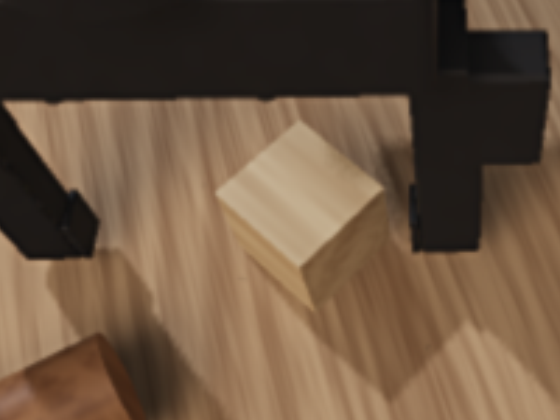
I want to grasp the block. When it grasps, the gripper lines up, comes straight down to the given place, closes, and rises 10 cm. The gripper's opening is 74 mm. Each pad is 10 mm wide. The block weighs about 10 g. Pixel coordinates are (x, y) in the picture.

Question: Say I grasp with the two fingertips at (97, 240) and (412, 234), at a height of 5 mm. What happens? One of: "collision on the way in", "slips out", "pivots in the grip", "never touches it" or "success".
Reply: success
